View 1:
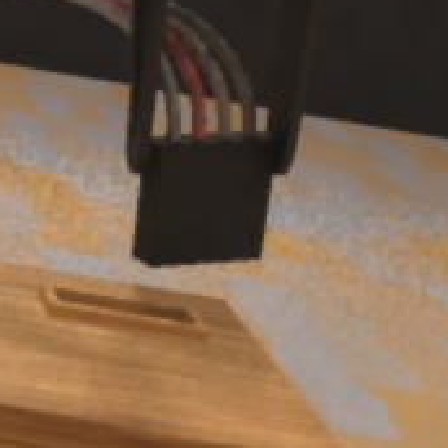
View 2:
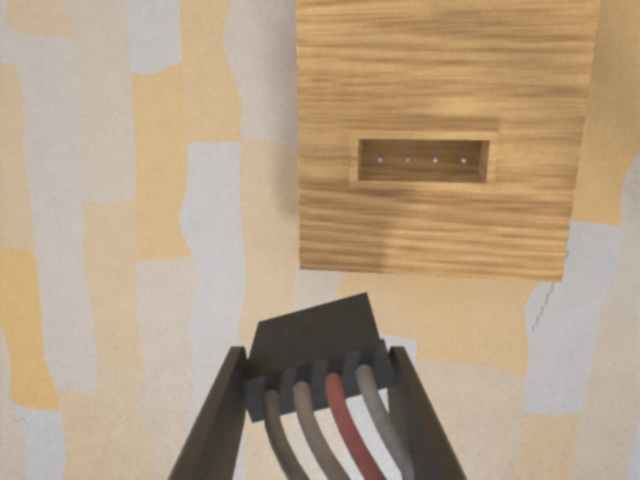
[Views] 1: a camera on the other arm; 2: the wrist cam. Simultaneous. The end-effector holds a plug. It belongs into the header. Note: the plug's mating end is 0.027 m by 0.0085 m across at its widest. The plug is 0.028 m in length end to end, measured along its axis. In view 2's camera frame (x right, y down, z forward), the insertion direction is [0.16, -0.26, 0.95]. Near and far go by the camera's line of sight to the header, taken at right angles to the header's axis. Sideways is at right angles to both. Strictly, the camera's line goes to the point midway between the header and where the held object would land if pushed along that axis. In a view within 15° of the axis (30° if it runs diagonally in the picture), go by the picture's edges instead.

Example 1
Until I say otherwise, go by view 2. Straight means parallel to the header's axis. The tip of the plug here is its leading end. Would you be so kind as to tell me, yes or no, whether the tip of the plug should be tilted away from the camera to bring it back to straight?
No

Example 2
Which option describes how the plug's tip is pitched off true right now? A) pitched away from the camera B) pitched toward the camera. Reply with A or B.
A

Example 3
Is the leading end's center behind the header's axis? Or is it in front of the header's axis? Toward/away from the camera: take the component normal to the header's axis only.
behind

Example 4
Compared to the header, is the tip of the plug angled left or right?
Left.

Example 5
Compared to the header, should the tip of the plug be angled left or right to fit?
Right.

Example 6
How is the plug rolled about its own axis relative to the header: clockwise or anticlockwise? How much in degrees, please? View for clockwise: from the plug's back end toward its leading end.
anticlockwise, 17 degrees

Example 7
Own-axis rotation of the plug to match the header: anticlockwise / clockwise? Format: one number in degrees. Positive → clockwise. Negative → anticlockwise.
17

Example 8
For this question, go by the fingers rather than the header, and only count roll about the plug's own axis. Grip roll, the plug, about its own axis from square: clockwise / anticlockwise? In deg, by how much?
anticlockwise, 17 degrees

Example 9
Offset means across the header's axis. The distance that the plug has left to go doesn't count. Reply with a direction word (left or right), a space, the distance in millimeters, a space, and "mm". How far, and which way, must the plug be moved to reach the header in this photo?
right 14.9 mm
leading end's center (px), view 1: x=195, y=258
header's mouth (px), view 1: x=124, y=305
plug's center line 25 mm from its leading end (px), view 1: x=209, y=149
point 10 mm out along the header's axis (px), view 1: x=137, y=258
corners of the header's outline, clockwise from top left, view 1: x=52, y=286, x=187, y=310, x=198, y=325, x=58, y=301
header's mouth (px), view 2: x=421, y=161
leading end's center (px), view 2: x=317, y=322
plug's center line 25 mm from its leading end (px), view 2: x=317, y=376
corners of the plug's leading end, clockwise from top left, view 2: x=258, y=321, x=366, y=291, x=375, y=322, x=269, y=351
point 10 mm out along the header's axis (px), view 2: x=424, y=166
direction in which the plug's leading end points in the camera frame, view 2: [0.00, -0.26, 0.97]
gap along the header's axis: 2.3 mm
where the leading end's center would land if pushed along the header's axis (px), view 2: x=318, y=318
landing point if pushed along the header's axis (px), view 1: x=192, y=268
